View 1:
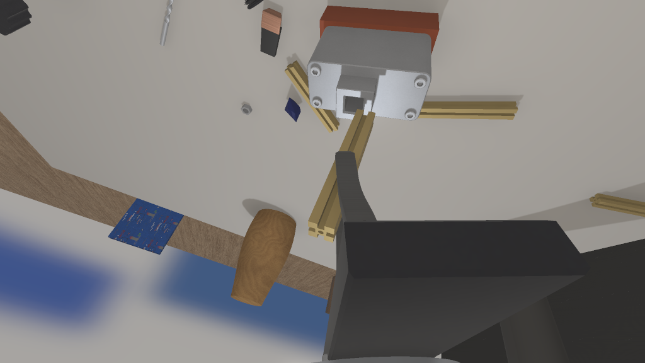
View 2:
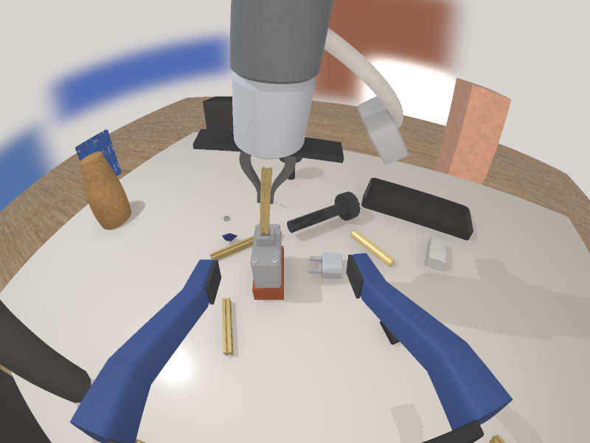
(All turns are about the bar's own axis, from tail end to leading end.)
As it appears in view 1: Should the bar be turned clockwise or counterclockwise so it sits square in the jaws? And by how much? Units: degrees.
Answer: 0°
